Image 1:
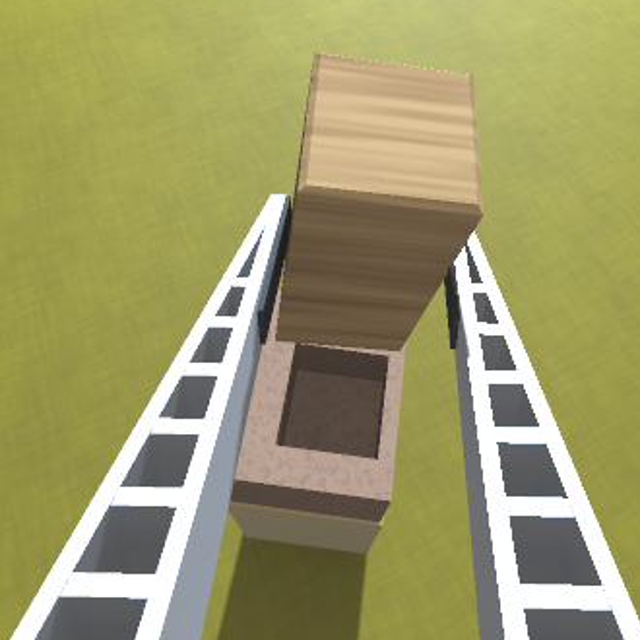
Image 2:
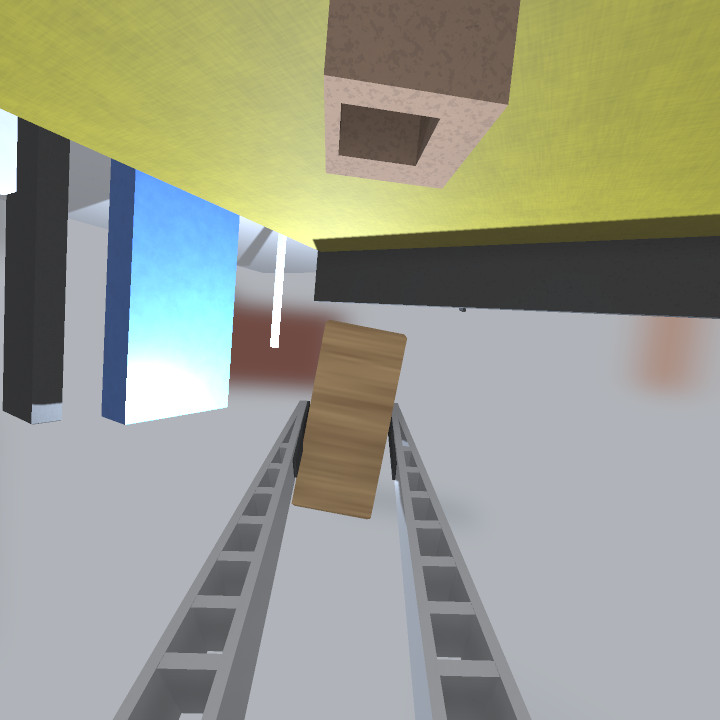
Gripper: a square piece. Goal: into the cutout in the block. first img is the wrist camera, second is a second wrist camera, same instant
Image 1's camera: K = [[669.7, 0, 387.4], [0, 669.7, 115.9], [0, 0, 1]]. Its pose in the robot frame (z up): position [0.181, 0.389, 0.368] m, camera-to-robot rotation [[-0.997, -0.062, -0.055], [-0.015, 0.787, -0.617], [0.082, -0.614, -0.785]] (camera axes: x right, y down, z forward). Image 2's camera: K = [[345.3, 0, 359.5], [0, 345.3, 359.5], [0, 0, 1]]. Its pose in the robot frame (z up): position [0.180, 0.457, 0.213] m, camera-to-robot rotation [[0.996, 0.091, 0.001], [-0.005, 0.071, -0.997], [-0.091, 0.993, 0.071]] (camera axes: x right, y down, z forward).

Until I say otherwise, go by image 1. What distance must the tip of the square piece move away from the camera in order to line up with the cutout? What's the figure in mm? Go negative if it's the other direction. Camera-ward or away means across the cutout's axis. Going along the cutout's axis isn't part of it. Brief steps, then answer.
Image 1: tip at x=341, y=288, cutout at x=334, y=398
Image 2: tip at x=366, y=328, cutout at x=383, y=138
Let g be the gap along the axis, d the offset away from image 1's camera, and s the offset to the right in image 1
s ≈ -0.2 mm
In image 1 it looks 25.3 mm out along the axis: 0.26 g + 0.97 d = 25.3
In image 2 it looks 63.5 mm out along the axis: 0.88 g + 0.48 d - 0.01 s = 63.5
Solving: g = 67.8 mm, d = 7.9 mm
So: -7.9
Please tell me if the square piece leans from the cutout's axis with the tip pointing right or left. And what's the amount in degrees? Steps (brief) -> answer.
Tip at x=341, y=288
50 mm back along its center line: x=375, y=185
If it were straight, that would be at x=348, y=180
The difference has a component of 26.7 px right
At about 5.24 px/mm, that's 26.7 / 5.24 = 5.1 mm
Its tail end leans asin(5.1 / 50) = 6° that way, so its tip points left
So: 6 degrees left
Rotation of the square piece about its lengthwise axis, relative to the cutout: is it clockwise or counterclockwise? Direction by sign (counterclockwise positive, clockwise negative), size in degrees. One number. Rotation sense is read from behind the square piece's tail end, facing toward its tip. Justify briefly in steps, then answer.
Across its tip, its midline runs from x=286, y=283 to x=395, y=293
Matched to the cutout, that would run from x=287, y=278 to x=394, y=298
So it's rolled about 5° counterclockwise
So: +5
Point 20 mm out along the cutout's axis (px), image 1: x=336, y=379
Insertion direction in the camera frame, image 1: [-0.08, 0.61, 0.78]
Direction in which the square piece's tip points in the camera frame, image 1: [-0.18, 0.60, 0.78]
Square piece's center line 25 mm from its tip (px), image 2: x=354, y=389
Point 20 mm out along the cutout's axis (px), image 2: x=378, y=195
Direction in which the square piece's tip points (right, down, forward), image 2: [0.19, -0.98, -0.06]
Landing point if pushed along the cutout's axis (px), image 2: x=382, y=150
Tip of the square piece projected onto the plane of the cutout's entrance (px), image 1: x=335, y=374
